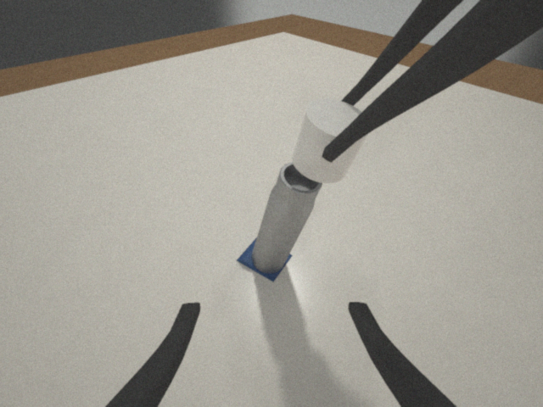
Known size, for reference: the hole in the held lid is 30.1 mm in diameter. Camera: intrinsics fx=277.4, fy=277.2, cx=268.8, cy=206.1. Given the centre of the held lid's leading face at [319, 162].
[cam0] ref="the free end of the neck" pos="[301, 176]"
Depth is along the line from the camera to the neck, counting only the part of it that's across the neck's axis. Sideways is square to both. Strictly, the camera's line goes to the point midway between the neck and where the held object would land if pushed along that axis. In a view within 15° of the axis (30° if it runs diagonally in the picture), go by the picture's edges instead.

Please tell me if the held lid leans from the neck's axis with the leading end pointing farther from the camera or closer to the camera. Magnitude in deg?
1 degree closer

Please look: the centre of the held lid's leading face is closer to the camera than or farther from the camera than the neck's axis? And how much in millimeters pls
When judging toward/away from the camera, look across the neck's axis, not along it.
1.9 mm closer
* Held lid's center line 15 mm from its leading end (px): [328, 141]
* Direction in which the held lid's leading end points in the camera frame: [-0.18, 0.62, 0.76]
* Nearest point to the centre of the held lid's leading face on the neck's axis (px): [309, 156]
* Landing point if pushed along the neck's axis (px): [310, 182]
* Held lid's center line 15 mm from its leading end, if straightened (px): [329, 141]
